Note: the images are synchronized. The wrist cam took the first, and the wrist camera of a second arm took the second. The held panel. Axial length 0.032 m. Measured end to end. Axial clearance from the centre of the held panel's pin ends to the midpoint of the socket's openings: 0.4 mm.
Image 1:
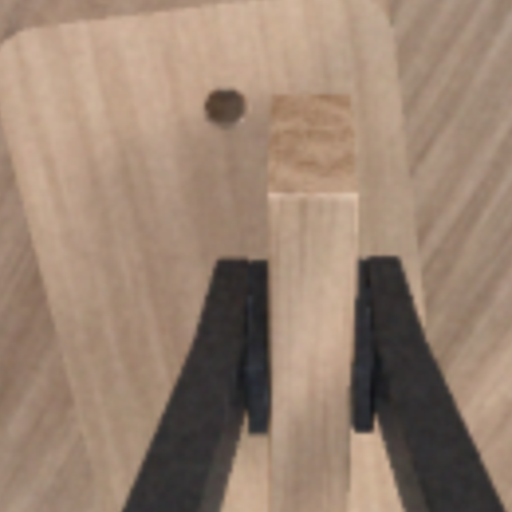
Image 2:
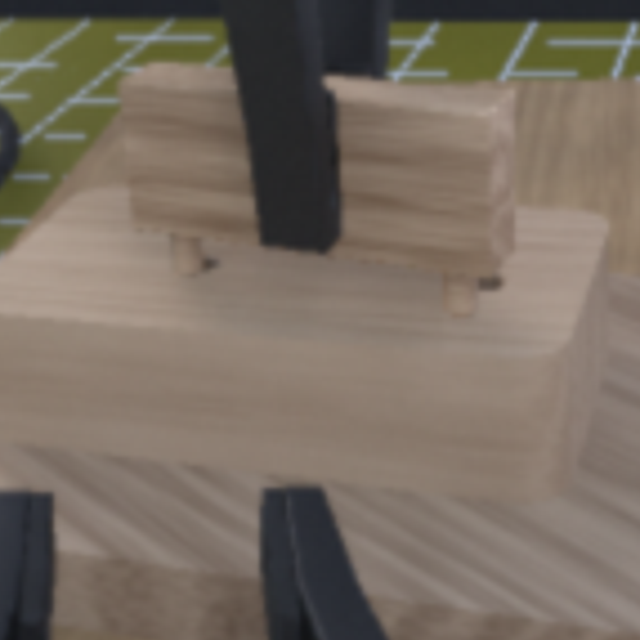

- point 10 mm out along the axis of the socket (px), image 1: [248, 292]
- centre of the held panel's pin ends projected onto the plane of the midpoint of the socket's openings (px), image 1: [307, 248]
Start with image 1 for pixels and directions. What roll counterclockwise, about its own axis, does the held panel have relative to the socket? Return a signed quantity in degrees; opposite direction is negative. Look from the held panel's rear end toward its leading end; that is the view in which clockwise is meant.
-8
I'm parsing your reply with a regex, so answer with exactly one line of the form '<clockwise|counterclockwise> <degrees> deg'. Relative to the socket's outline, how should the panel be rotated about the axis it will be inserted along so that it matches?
counterclockwise 8 deg
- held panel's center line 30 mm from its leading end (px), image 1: [309, 391]
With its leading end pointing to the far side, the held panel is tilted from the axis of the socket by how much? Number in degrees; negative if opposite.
1
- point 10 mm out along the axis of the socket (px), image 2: [335, 212]
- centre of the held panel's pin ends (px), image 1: [307, 249]
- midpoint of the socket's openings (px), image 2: [339, 272]
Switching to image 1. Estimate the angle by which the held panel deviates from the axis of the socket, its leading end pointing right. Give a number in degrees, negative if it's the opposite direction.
0
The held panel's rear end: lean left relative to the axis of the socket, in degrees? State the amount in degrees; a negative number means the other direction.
0
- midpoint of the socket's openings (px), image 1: [250, 249]
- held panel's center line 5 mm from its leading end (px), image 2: [317, 260]
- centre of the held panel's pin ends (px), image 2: [319, 290]
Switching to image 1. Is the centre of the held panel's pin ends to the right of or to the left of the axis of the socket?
right
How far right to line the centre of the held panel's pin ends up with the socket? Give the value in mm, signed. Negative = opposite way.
-7.9
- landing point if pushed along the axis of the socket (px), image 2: [319, 293]
